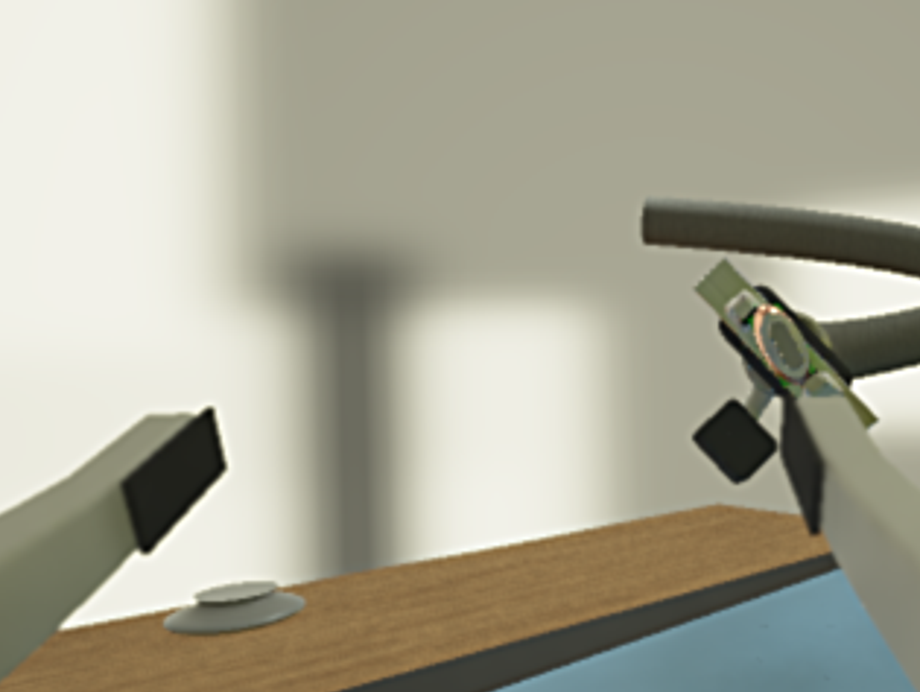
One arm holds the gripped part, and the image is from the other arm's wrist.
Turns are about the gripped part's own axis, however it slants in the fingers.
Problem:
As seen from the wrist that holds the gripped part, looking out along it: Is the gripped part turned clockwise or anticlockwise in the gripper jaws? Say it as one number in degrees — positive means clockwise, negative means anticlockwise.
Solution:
-15

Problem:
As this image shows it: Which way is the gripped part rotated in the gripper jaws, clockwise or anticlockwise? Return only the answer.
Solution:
Clockwise

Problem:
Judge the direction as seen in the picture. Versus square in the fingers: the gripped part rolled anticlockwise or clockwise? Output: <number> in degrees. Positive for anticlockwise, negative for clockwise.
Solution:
-15
